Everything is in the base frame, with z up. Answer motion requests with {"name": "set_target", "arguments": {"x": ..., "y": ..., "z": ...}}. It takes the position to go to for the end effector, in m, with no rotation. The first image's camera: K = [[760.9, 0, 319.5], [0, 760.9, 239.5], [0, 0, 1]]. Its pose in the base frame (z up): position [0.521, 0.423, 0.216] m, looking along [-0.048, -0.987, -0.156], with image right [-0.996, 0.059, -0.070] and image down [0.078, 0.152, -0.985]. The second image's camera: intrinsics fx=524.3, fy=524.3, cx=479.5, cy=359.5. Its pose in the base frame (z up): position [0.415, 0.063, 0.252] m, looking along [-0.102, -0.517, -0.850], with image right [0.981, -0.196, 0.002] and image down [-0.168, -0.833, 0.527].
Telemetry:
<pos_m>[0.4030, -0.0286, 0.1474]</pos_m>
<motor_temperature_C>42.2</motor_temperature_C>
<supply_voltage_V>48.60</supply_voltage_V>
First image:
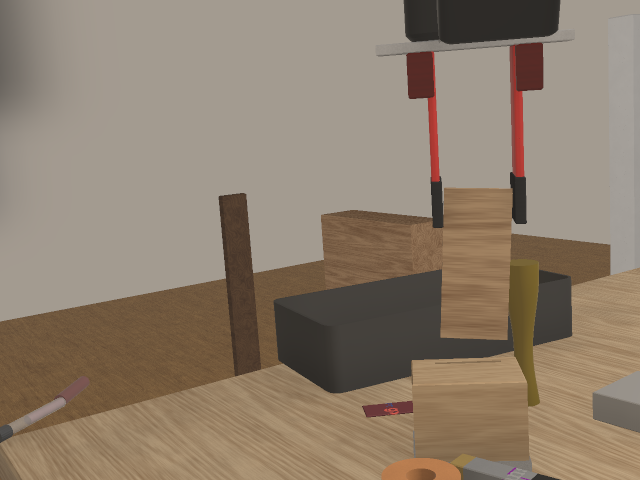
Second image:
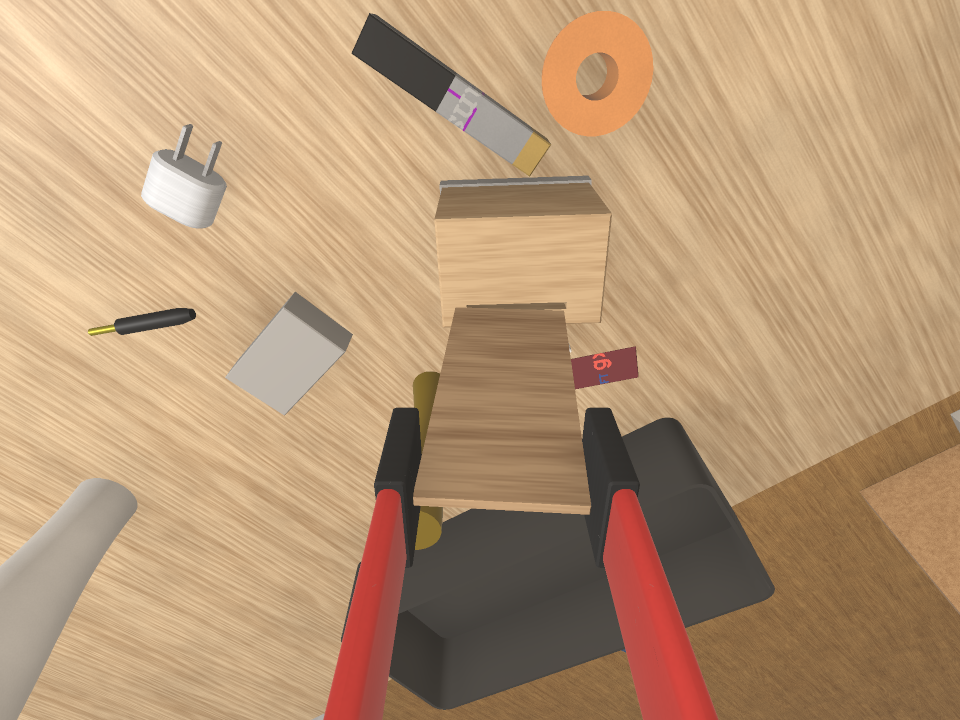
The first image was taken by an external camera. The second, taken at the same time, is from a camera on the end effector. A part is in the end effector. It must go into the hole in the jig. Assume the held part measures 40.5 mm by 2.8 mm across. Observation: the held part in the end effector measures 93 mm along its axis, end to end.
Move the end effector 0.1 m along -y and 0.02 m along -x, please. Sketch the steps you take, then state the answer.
Now at [0.4030, -0.0286, 0.1474]
Move by [-0.0200, -0.1000, 0.0000]
x: 0.4030 - 0.0200 = 0.3830
y: -0.0286 - 0.1000 = -0.1286
z: 0.1474 + 0.0000 = 0.1474
Final answer: {"name": "set_target", "arguments": {"x": 0.3830, "y": -0.1286, "z": 0.1474}}
